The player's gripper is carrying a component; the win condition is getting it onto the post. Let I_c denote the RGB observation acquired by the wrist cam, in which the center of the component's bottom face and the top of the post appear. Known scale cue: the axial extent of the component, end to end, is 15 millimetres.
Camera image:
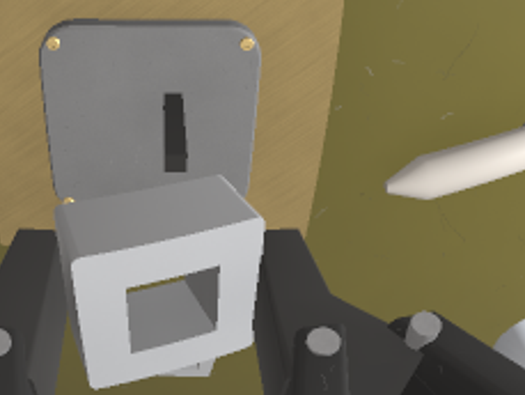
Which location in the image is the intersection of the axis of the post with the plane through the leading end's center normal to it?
[183, 308]
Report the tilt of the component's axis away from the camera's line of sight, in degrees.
42
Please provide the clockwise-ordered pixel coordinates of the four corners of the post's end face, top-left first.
[164, 154], [187, 154], [186, 172], [164, 172]
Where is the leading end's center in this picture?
[144, 258]
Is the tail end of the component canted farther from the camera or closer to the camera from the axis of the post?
Closer
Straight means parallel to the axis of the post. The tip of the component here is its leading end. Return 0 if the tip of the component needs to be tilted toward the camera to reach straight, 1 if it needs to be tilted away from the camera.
0
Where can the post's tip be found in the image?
[175, 163]
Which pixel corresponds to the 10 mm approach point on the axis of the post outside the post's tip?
[177, 186]
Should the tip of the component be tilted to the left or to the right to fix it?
The tip should be tilted to the right.
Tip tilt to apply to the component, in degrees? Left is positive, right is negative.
-19°
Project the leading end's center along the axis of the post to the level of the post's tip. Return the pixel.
[148, 117]
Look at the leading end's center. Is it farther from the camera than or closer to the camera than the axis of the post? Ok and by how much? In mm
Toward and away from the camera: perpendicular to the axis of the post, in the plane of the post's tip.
15 mm closer
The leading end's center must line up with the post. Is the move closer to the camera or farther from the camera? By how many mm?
15 mm farther
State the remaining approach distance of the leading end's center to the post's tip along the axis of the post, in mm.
50 mm
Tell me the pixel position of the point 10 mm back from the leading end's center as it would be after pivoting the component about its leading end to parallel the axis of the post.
[143, 300]
